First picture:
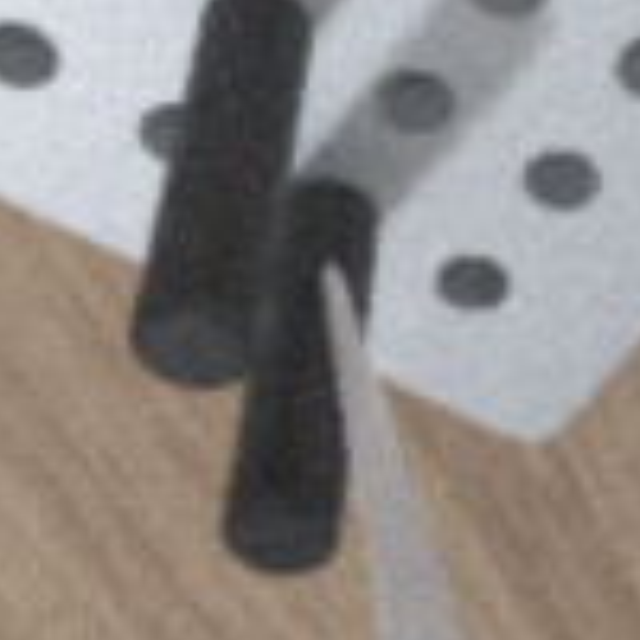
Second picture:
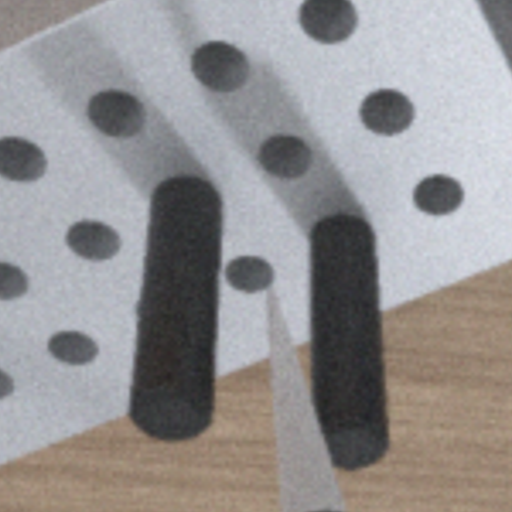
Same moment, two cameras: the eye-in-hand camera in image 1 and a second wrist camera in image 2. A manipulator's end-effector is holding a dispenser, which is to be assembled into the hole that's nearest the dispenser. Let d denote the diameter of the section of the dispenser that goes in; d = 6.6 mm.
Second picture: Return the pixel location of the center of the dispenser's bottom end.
(271,293)
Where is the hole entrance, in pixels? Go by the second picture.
(285,156)
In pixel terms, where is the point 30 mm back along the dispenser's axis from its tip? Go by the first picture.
(398,547)
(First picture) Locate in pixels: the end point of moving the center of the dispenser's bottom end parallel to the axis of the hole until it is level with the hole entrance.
(355,105)
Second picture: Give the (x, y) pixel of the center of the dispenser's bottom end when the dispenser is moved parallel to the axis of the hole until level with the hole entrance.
(272,186)
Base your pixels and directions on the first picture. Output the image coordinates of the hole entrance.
(414,102)
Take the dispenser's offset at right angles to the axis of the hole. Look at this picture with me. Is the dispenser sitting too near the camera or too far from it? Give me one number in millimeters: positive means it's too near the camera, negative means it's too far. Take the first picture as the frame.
-1.3 mm
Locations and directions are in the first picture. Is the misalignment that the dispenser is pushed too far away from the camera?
Yes
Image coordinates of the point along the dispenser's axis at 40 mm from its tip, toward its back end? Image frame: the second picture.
(309,489)
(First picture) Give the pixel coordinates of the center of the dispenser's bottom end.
(330,272)
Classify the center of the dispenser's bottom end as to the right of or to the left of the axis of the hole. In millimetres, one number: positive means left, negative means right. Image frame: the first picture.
4.9
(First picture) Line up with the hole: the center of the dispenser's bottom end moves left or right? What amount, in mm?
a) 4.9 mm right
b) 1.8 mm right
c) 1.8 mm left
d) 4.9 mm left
a
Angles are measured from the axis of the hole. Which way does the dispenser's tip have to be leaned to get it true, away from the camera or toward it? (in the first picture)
Toward
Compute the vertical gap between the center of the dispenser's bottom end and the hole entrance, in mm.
21.0 mm
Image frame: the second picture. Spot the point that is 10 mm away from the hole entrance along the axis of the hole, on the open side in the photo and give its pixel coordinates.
(285,206)
